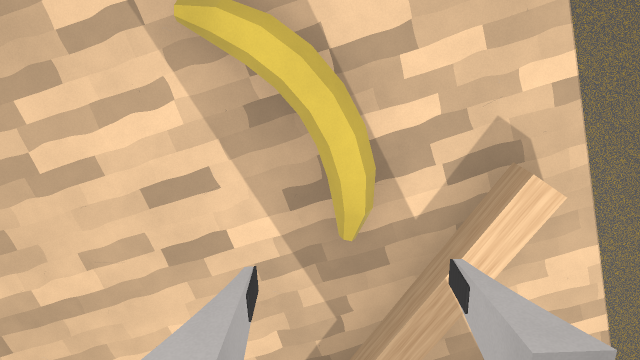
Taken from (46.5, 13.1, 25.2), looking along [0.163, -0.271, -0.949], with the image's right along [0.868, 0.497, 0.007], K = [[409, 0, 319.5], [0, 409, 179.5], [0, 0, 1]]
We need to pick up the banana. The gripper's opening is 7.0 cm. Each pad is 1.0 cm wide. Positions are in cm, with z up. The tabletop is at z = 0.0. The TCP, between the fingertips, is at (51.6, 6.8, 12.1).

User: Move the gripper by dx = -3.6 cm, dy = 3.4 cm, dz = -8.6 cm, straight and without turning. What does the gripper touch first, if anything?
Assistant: Nothing

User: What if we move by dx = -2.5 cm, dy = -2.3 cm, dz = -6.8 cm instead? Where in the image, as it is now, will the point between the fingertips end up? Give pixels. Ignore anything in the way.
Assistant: (278, 218)

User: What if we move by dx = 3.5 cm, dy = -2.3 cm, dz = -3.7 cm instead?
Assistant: (382, 302)
